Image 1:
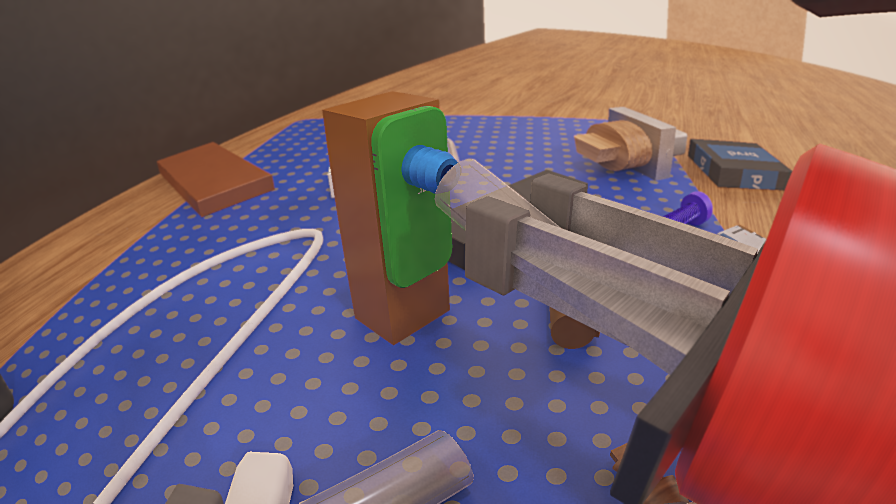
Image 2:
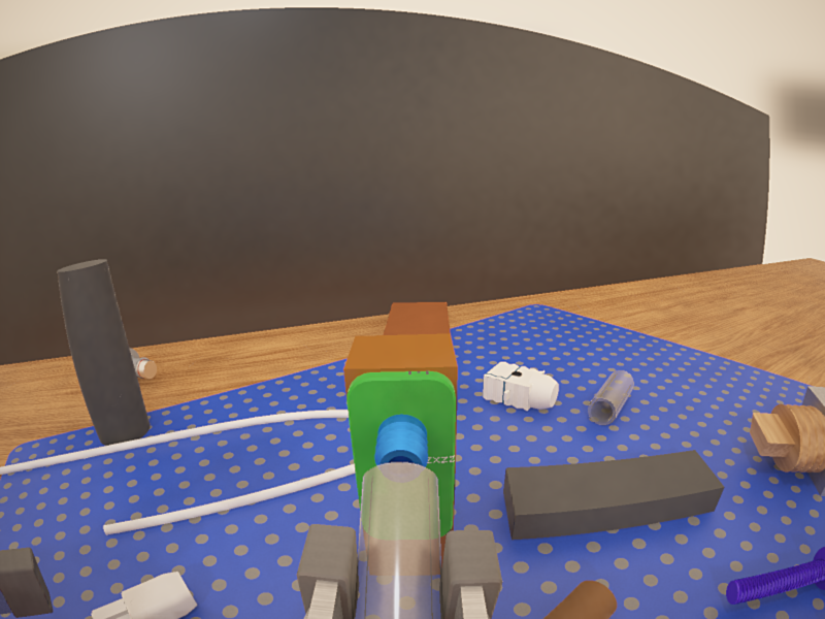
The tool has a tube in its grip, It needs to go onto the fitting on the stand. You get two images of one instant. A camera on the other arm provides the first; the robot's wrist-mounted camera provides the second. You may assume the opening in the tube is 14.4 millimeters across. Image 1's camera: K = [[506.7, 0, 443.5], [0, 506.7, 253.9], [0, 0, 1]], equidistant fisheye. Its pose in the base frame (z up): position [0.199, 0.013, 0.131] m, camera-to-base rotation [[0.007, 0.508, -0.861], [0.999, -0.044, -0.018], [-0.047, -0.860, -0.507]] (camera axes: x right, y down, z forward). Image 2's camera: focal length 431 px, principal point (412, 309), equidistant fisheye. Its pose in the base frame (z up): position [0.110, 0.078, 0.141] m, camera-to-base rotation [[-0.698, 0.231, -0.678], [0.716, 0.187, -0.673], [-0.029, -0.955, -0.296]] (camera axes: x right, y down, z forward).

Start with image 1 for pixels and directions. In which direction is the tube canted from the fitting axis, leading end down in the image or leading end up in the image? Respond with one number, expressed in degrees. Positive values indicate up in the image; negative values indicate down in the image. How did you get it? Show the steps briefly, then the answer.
Leading end at (456, 183)
10 mm back along its center line: (478, 201)
If it were straight, that would be at (480, 191)
The difference has a component of 10.2 px down in the image
At about 3.3 px/mm, that's 10.2 / 3.3 = 3.1 mm
Its rear end leans asin(3.1 / 10) = 18° that way, so its leading end points up in the image
Answer: 18
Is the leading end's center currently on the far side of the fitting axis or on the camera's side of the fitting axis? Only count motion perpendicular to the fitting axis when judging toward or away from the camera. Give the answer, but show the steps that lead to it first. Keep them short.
Image 1: leading end at (456, 183), fitting at (448, 175)
Image 2: leading end at (400, 480), fitting at (401, 466)
Let g be the gap along the axis, d the offset away from image 1's camera, and s the offset downward in image 1
s ≈ 1.7 mm
In image 1 it looks 3.2 mm out along the axis: 0.74 g + 0.67 d = 3.2
In image 2 it looks 0.0 mm across the axis (right is positive): 0.9 d - 0.44 s = 0.0
Solving: g = 3.6 mm, d = 0.8 mm
Answer: Far side
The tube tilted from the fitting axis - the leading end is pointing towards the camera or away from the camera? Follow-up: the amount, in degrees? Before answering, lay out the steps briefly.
Leading end at (456, 183)
10 mm back along its center line: (478, 201)
If it were straight, that would be at (480, 191)
The difference has a component of 3.6 px away from the camera
At about 2.03 px/mm, that's 3.6 / 2.03 = 1.8 mm
Its rear end leans asin(1.8 / 10) = 10° that way, so its leading end points towards the camera
Answer: 10° towards
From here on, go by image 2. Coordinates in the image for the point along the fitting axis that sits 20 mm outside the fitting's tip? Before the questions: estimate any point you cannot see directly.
(398, 521)
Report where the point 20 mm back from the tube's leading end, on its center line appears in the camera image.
(399, 554)
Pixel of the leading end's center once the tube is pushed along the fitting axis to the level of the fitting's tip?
(400, 472)
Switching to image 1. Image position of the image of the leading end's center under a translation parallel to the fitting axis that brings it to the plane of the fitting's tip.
(448, 180)
